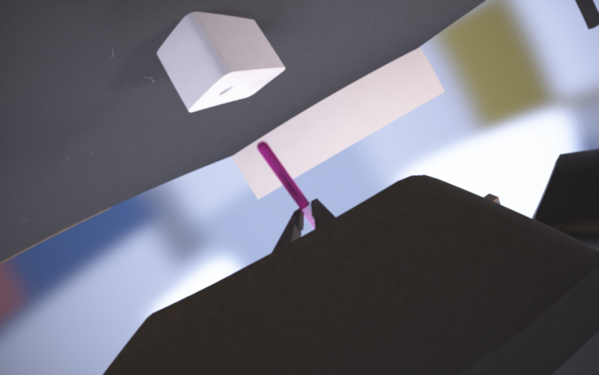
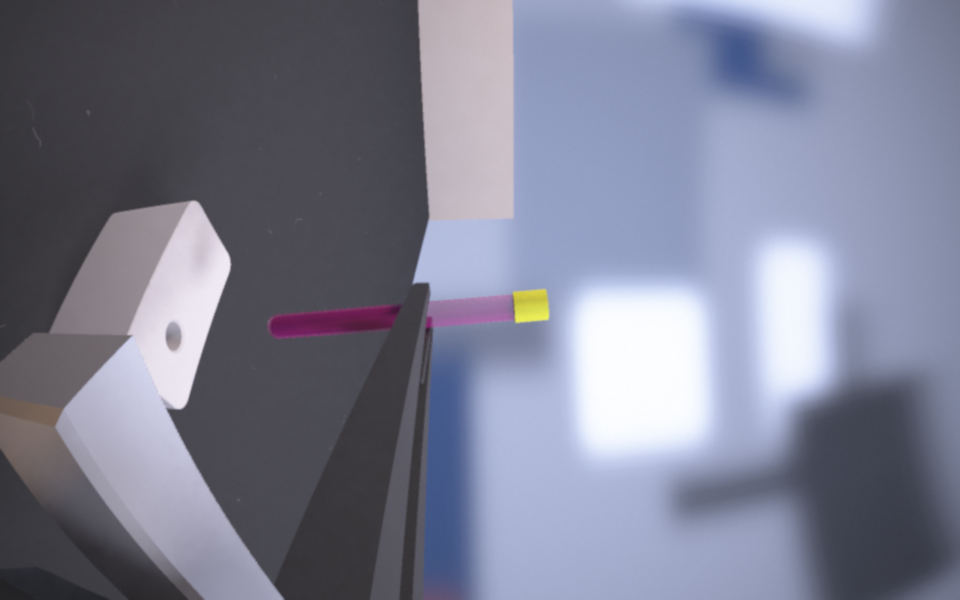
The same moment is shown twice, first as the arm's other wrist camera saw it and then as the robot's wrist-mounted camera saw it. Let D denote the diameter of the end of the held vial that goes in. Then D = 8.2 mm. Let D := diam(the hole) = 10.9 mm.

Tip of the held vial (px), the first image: (259, 141)
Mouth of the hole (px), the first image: (226, 91)
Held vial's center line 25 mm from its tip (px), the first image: (281, 172)
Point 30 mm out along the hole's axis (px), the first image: (250, 130)
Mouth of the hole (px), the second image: (175, 336)
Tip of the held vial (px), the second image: (268, 327)
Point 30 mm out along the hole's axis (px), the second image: (241, 336)
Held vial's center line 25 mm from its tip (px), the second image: (333, 322)
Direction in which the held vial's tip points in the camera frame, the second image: [-1.00, 0.09, 0.03]
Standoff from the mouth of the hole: 38.8 mm
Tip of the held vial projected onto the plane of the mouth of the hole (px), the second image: (183, 327)
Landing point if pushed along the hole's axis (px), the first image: (229, 92)
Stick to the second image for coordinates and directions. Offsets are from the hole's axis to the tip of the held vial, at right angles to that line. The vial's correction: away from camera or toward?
Toward the camera.
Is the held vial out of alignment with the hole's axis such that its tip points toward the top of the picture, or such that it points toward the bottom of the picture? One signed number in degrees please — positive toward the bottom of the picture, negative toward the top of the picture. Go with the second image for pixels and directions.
+3
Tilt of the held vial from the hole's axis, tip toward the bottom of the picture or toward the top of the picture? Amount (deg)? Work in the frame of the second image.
3° down
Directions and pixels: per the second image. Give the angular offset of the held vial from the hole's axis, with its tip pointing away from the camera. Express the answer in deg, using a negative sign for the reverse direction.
+2
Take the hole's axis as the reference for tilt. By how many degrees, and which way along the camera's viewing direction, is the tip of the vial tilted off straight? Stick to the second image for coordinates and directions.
2° away from the camera
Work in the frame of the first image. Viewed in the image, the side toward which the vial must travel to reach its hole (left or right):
Left
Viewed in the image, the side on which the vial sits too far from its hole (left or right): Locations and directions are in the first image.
Right
